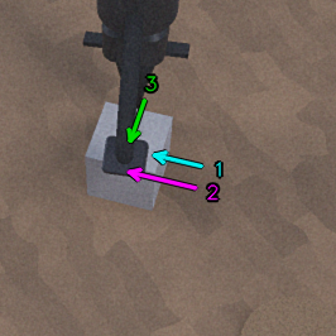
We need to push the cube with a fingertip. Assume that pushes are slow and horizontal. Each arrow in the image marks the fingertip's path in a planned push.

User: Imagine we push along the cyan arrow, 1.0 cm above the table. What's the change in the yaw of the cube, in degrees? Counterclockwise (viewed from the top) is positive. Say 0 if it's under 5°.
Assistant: 21

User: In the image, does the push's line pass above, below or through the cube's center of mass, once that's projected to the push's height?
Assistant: Above it

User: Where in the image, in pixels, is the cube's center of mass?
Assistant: (129, 156)

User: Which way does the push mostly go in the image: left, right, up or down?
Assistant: left
